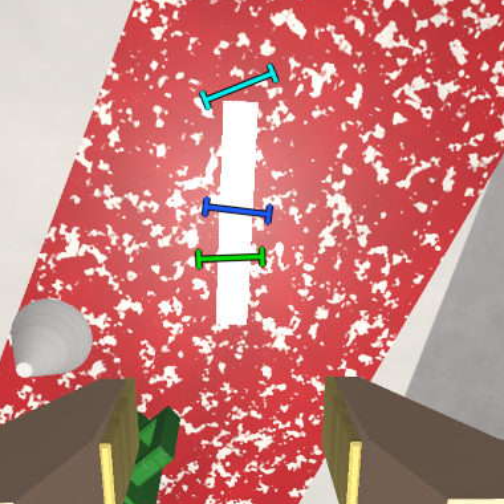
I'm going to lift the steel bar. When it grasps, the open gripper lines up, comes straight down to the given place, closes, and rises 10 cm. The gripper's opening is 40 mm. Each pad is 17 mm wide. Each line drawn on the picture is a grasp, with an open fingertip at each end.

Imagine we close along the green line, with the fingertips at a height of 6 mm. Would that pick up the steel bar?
Yes
